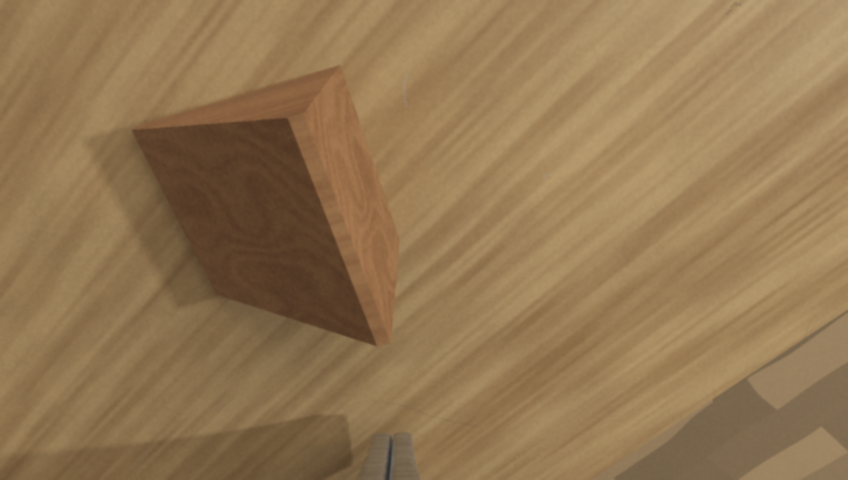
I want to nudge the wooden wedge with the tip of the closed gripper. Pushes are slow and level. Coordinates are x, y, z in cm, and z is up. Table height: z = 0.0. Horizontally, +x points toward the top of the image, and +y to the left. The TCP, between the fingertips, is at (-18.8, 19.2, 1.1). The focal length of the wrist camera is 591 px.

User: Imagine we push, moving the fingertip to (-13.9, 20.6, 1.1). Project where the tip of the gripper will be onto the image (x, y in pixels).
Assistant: (308, 247)

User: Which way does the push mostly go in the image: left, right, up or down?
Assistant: up

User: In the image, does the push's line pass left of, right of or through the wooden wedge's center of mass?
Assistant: Through it

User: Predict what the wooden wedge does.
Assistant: It slides along with almost no turn.
